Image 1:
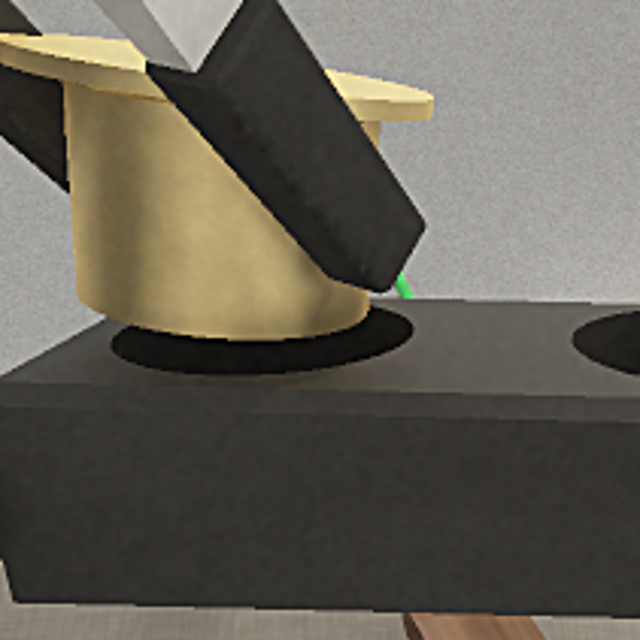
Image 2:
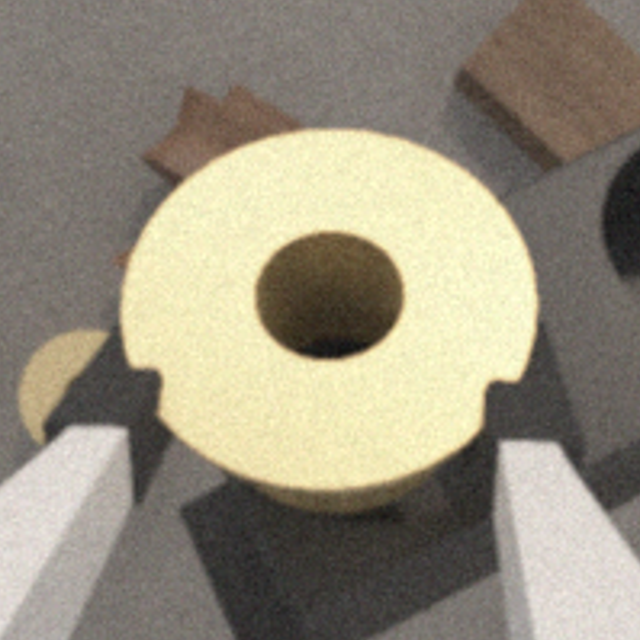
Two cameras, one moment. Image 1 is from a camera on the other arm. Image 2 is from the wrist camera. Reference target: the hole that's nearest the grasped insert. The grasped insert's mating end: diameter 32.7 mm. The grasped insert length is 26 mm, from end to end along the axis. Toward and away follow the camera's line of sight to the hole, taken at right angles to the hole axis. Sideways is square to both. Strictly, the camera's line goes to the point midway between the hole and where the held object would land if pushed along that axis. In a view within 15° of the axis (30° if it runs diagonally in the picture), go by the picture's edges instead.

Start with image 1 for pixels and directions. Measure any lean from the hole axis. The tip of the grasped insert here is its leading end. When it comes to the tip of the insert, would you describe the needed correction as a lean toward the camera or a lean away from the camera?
Toward

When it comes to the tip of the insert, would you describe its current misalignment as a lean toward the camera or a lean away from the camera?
Away

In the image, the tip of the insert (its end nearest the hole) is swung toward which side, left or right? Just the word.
left

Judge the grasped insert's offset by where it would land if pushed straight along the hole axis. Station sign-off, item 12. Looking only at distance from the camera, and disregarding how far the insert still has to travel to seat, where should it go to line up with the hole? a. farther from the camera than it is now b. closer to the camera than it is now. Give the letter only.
b

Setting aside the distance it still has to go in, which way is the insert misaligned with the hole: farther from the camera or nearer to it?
Farther
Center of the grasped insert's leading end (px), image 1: [228, 296]
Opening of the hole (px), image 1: [268, 332]
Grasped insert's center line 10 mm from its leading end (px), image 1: [229, 211]
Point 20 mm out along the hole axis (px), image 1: [249, 155]
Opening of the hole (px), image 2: [383, 398]
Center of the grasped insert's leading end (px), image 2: [338, 392]
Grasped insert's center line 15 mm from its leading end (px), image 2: [333, 339]
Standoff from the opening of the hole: 3.7 mm
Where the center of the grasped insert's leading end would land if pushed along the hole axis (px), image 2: [343, 402]
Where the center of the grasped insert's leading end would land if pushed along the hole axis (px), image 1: [232, 326]
